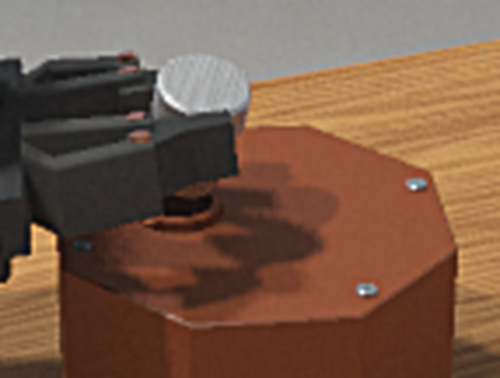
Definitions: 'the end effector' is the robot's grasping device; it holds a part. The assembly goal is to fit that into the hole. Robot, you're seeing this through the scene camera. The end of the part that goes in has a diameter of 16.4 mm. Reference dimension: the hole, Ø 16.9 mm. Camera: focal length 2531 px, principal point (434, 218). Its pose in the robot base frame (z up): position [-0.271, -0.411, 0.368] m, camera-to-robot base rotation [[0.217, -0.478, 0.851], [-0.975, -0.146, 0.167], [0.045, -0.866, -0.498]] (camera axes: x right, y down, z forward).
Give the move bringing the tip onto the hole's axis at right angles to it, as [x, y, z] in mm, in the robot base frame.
[-0.8, 1.7, 0.0]
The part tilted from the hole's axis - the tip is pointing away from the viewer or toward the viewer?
away
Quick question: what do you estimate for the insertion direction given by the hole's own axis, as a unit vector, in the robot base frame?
[0.00, 0.00, -1.00]
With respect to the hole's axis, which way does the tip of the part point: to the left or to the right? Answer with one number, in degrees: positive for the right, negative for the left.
-9
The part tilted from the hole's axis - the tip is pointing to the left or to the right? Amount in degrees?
left, 9 deg
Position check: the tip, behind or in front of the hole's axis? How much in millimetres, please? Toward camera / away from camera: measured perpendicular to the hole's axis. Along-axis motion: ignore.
behind, 0.2 mm
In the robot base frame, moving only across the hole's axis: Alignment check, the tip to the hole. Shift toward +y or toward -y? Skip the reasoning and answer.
+y
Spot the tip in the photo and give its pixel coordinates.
(186, 176)
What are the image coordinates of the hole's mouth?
(178, 200)
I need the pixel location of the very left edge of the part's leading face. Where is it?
(156, 173)
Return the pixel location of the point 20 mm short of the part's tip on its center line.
(198, 116)
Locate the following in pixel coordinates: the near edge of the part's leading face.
(185, 197)
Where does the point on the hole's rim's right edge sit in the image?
(212, 200)
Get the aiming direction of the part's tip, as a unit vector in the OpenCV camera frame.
[-0.22, 0.71, 0.67]
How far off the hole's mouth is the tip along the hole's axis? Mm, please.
6.8 mm
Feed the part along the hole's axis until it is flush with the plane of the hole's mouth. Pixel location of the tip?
(186, 200)
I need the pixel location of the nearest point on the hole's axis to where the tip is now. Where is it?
(178, 176)
